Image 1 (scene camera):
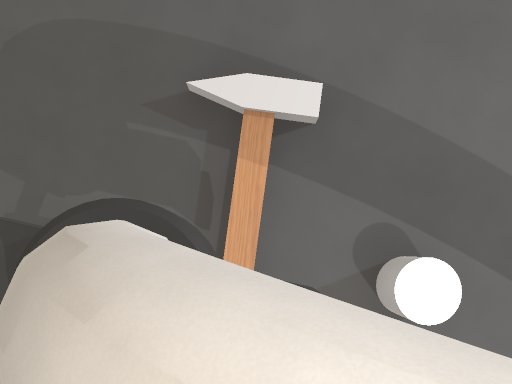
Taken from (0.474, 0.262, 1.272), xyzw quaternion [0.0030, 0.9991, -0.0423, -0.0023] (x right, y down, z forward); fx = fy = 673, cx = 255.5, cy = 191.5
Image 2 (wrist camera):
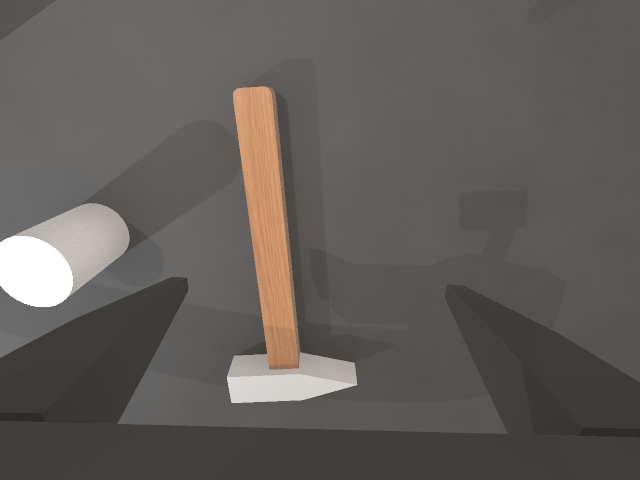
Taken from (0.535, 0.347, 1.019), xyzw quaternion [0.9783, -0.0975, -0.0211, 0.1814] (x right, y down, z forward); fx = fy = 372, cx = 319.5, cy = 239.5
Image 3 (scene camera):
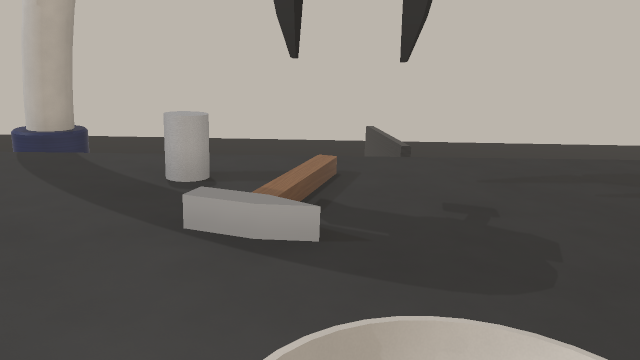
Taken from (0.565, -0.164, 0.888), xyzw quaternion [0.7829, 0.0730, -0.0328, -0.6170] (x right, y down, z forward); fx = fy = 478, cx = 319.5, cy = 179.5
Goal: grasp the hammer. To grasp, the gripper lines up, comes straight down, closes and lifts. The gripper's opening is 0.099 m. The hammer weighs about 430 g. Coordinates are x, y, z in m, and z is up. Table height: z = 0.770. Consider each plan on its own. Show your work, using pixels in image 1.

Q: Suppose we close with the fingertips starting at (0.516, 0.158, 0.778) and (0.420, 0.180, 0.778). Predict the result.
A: Open fingertips: (195, 109) and (325, 138)
Their height above the table: 0.008 m
Way in: clear.
The fingers overlap it by 0.011 m from their tips.
Width at the pads: 0.023 m
Once gripped, the pads press on it about 5° from head-on.
Weight: about 430 g
Center of mass: (263, 114), 0.007 m horizontally from the middle of where it's gripped
The pads can hold that.
Answer: It's held firmly, and lifts cleanly.

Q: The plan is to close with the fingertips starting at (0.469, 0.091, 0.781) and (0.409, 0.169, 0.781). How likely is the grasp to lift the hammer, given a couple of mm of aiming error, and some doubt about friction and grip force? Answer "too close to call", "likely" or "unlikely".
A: Open fingertips: (258, 19) and (340, 122)
Their height above the table: 0.011 m
Way in: clear.
The fingers overlap it by 0.014 m from their tips.
They meet a corner or a slope.
That's too steep for friction to hold.
Answer: unlikely

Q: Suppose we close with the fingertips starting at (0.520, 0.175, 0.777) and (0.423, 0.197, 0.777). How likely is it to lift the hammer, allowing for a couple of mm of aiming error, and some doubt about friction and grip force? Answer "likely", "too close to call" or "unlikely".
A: Open fingertips: (190, 131) and (320, 160)
Their height above the table: 0.007 m
Way in: clear.
The fingers overlap it by 0.011 m from their tips.
Width at the pads: 0.023 m
Once gripped, the pads press on it about 5° from head-on.
Weight: about 430 g
Center of mass: (263, 114), 0.023 m horizontally from the middle of where it's gripped
The pads can hold that.
Answer: likely

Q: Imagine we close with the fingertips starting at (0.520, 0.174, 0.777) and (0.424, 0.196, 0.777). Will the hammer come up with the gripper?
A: Open fingertips: (189, 130) and (319, 159)
Their height above the table: 0.007 m
Way in: clear.
The fingers overlap it by 0.012 m from their tips.
Width at the pads: 0.022 m
Once gripped, the pads press on it about 5° from head-on.
Weight: about 430 g
Center of mass: (263, 114), 0.022 m horizontally from the middle of where it's gripped
The pads can hold that.
Answer: Yes
